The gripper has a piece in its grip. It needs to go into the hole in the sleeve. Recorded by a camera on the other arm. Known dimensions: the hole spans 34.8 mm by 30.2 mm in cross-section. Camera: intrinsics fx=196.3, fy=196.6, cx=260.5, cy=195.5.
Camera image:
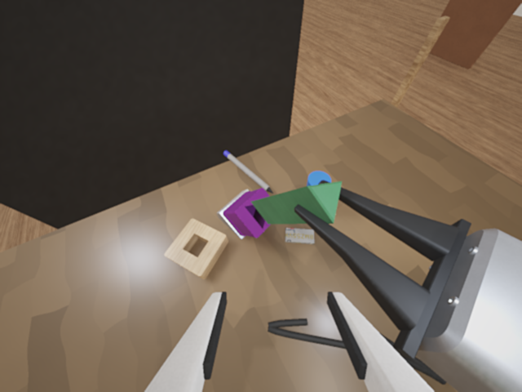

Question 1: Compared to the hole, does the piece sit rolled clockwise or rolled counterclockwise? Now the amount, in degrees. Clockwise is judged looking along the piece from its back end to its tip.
1° clockwise

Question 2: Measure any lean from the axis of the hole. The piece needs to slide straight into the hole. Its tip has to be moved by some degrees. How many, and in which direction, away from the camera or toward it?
2 degrees, away from the camera.

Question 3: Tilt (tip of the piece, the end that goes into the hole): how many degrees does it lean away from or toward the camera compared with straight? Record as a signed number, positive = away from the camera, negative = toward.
-2°
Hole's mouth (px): (259, 212)
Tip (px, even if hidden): (264, 207)
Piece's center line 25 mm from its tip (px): (275, 205)
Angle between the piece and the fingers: 51°
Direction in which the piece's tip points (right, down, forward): [-0.43, 0.13, 0.89]
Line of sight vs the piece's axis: 27°
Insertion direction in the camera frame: [-0.41, 0.10, 0.91]

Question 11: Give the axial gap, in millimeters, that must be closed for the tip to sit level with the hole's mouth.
Unclear at this size: roughly 0 to 17 mm. A closer look would settle it.
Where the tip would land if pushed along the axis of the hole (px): (260, 208)
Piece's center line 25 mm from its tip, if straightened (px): (275, 206)
